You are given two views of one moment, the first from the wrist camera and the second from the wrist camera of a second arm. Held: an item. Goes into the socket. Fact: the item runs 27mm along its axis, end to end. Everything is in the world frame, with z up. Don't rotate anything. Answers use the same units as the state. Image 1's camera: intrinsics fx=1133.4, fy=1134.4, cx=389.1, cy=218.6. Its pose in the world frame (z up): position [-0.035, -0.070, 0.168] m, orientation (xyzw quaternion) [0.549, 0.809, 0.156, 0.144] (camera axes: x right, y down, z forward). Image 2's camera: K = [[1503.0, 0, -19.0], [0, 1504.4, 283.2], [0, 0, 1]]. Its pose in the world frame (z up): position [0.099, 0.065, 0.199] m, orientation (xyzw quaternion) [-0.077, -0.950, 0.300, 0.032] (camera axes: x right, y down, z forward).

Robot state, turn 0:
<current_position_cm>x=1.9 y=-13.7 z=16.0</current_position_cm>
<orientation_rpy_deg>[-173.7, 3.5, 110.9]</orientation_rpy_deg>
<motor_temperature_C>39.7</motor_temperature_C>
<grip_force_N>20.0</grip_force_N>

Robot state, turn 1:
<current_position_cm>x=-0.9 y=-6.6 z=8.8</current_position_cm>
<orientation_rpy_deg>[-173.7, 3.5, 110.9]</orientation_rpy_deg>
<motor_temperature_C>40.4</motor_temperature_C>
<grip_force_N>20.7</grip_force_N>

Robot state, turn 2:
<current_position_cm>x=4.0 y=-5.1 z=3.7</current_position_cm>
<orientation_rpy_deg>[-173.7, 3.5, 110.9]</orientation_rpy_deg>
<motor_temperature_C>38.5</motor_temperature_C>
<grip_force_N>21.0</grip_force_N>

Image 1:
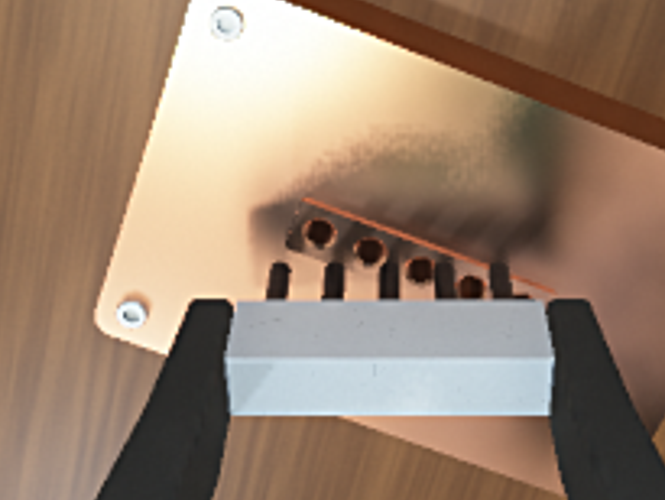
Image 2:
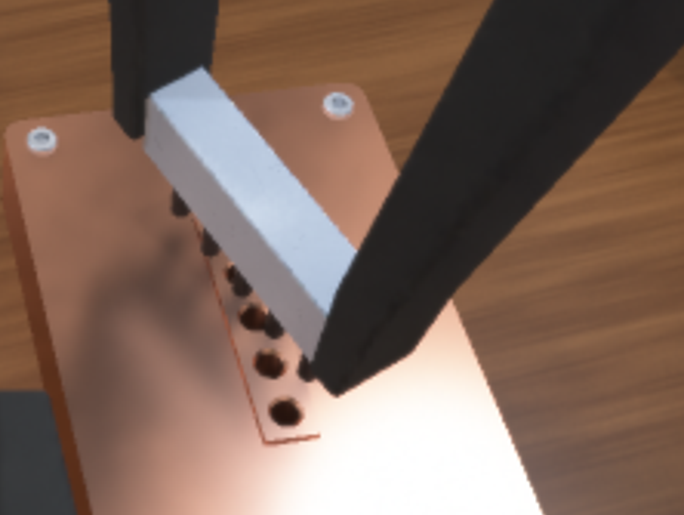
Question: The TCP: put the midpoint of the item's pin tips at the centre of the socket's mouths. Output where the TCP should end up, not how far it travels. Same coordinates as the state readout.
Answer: x=3.9 y=-4.6 z=3.6
